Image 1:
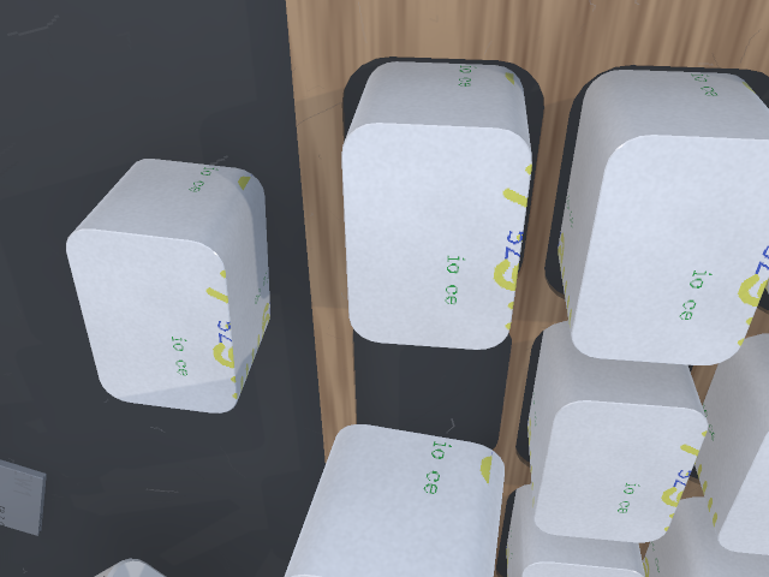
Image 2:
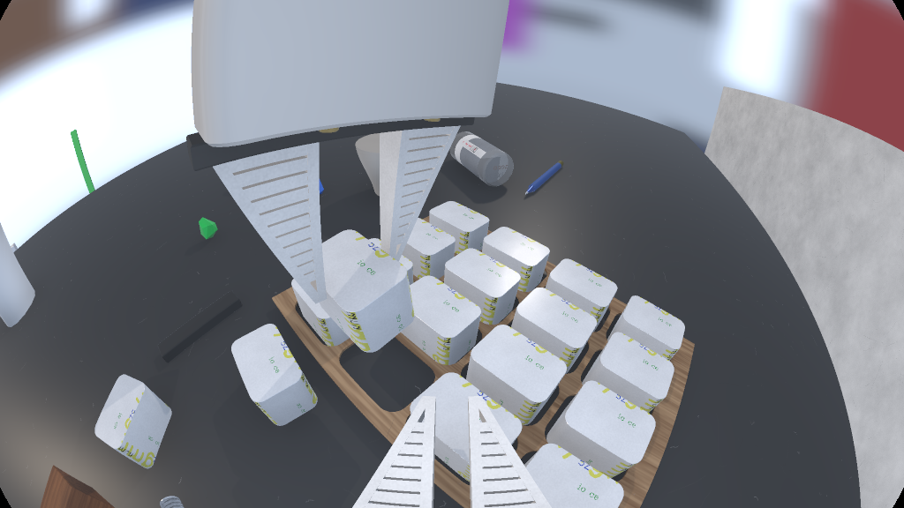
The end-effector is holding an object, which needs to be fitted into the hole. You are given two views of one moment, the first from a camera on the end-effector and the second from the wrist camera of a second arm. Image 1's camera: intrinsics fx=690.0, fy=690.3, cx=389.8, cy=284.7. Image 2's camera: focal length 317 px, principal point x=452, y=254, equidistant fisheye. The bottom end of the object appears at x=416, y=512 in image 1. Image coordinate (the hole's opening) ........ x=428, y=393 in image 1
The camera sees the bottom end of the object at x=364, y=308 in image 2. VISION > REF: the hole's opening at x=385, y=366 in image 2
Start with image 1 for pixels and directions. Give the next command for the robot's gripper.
Tilt the object's back end 6 degrees to the right, pivoting on its leading end. Move the object 8 mm away from the viewer. Then slide it straight in.
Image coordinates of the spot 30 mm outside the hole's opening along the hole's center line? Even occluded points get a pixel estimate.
x=419, y=505
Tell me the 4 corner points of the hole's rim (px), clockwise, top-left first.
x=350, y=304, x=516, y=315, x=495, y=468, x=357, y=456
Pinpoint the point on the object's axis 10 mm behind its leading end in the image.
x=405, y=564
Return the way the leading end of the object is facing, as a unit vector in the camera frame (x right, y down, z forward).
[0.22, -0.58, 0.78]
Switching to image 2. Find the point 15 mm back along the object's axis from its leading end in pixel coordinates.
x=356, y=285
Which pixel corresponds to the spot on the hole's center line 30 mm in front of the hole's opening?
x=378, y=330
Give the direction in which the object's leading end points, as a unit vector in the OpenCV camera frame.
[0.01, 0.74, 0.67]
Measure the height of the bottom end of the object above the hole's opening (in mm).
38 mm
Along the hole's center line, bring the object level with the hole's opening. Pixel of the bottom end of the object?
x=374, y=356
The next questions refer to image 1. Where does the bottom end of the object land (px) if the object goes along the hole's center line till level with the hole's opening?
x=429, y=365
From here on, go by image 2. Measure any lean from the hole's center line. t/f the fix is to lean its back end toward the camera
false
